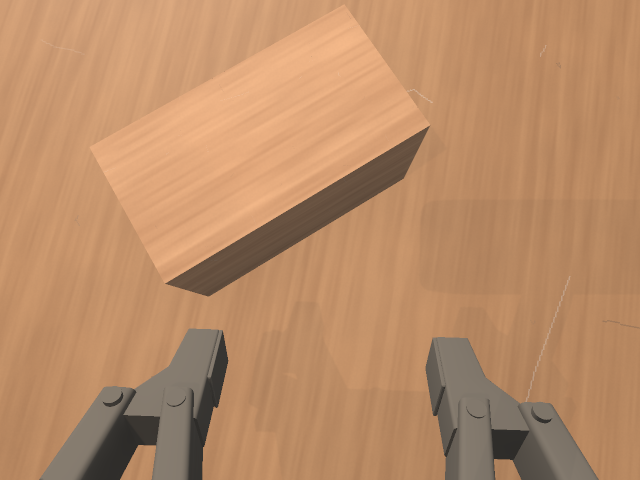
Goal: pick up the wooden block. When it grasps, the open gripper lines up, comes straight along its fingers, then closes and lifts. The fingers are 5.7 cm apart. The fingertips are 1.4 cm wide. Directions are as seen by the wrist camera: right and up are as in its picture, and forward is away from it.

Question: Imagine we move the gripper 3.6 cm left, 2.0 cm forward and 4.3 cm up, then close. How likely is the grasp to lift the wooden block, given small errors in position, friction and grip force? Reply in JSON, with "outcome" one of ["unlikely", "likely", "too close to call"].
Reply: {"outcome": "unlikely"}
